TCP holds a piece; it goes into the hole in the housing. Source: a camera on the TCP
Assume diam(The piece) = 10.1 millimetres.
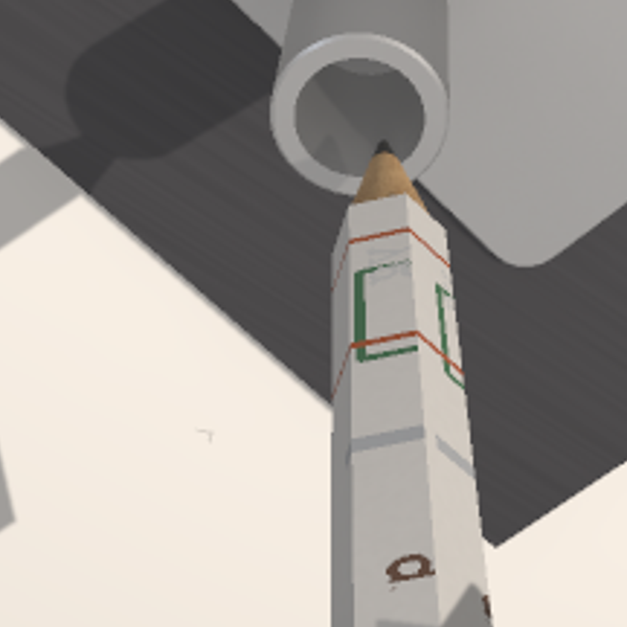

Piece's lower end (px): [383, 144]
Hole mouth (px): [359, 118]
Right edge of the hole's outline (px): [424, 124]
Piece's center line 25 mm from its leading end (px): [390, 280]
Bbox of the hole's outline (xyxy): [294, 58, 424, 176]
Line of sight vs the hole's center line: 26°
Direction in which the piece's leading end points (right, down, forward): [-0.01, -0.51, 0.86]
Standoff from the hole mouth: 1.8 mm
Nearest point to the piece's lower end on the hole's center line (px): [358, 126]
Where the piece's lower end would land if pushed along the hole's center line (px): [383, 136]

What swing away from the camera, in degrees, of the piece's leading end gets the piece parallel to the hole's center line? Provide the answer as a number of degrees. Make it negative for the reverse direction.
0

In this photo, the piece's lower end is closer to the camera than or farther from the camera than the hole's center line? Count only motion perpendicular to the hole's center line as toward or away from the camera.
Farther

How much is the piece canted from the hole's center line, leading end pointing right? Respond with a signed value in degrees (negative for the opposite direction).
-3

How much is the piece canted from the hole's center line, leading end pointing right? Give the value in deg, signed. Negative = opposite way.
-3

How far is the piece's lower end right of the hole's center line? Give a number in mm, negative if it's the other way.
2.5

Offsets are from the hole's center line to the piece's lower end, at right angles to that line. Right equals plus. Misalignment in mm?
2.5 mm
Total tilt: 3°
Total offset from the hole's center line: 3.1 mm
